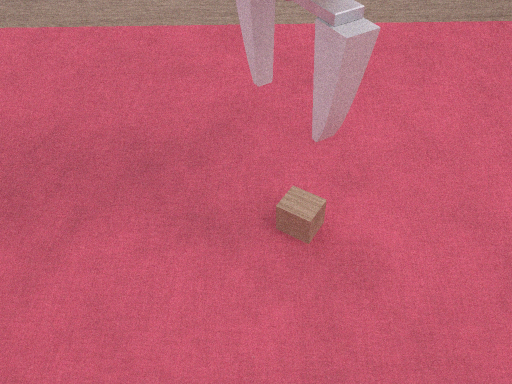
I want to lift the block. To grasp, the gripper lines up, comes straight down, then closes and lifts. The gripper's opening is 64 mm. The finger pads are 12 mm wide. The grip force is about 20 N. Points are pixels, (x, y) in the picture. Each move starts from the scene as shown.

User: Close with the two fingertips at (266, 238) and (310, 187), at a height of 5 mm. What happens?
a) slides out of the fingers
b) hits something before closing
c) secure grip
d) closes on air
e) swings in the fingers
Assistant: c

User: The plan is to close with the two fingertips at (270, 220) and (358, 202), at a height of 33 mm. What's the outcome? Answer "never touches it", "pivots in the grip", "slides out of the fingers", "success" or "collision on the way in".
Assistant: never touches it

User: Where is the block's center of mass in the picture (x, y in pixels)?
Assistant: (300, 214)

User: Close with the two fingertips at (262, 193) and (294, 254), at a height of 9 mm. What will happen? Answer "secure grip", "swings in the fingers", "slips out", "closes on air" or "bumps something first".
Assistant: slips out

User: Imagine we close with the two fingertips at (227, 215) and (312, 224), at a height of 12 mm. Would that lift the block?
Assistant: No.

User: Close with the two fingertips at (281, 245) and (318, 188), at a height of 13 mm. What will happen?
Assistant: It's held firmly, and lifts cleanly.
